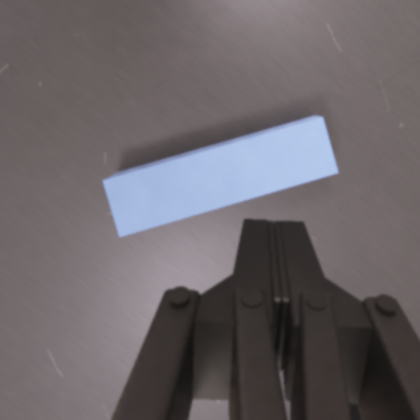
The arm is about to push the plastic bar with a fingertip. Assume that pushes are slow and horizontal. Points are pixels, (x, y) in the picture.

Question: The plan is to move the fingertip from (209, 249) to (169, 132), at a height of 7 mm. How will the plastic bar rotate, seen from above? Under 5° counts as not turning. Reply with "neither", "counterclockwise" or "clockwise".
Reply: clockwise
